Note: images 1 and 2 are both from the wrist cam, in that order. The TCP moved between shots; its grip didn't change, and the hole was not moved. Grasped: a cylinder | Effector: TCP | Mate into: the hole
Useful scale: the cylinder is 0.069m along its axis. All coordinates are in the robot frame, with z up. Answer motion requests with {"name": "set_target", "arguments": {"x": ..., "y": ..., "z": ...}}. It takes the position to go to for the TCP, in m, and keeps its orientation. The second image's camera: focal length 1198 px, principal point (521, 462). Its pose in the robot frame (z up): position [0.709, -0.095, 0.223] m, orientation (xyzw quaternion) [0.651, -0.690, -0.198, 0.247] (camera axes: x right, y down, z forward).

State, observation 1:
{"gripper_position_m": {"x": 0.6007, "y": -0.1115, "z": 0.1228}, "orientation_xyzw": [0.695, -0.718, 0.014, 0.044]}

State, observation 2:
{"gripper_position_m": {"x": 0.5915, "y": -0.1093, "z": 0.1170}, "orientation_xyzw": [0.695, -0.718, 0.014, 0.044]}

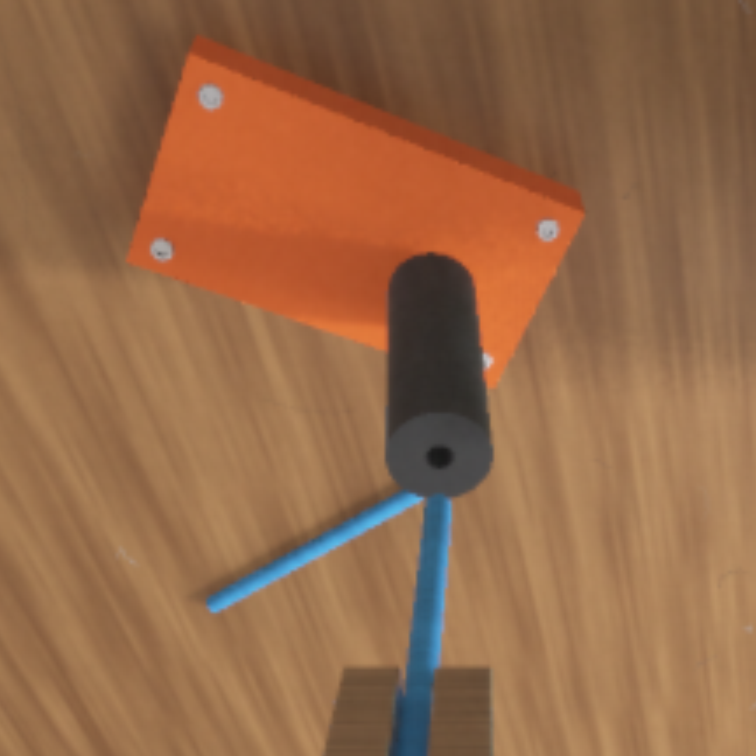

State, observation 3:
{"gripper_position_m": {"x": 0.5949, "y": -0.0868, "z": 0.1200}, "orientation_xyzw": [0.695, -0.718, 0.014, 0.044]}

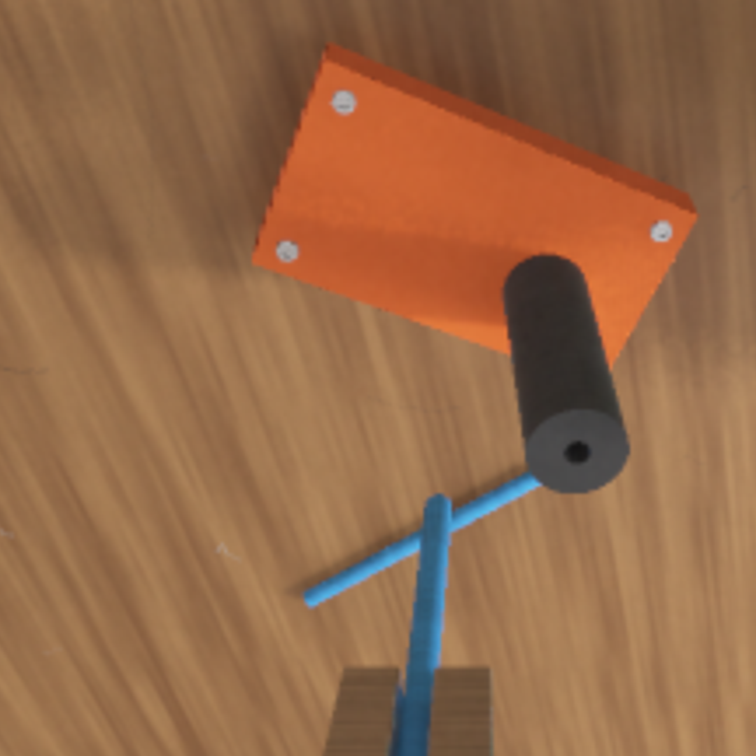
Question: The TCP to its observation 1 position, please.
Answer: {"name": "set_target", "arguments": {"x": 0.6007, "y": -0.1115, "z": 0.1228}}
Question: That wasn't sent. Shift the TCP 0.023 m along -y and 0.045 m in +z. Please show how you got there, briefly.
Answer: Now at {"x": 0.5949, "y": -0.0868, "z": 0.1200}
Move by {"x": 0.0000, "y": -0.0230, "z": 0.0450}
x: 0.5949 + 0.0000 = 0.5949
y: -0.0868 - 0.0230 = -0.1098
z: 0.1200 + 0.0450 = 0.1650
Answer: {"name": "set_target", "arguments": {"x": 0.5949, "y": -0.1098, "z": 0.1650}}
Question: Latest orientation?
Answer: [0.695, -0.718, 0.014, 0.044]
